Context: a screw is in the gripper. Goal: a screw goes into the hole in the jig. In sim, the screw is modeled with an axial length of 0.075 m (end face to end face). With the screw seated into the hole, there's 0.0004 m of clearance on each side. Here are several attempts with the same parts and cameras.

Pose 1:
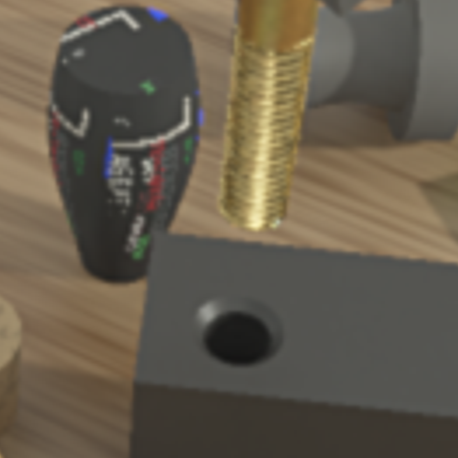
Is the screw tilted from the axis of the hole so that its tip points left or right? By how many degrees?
right, 0.6°
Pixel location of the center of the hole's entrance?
(238, 331)
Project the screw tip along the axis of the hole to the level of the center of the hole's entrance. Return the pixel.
(237, 314)

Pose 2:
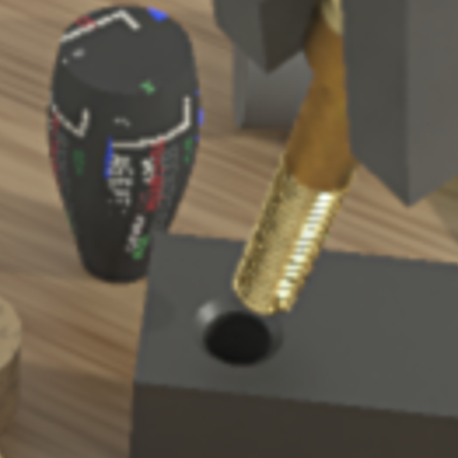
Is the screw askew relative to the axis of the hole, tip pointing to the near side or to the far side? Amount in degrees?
far side, 8.9°
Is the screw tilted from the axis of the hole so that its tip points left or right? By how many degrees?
left, 7.6°
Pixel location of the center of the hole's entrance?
(238, 331)
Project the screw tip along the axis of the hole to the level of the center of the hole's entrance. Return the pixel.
(260, 322)
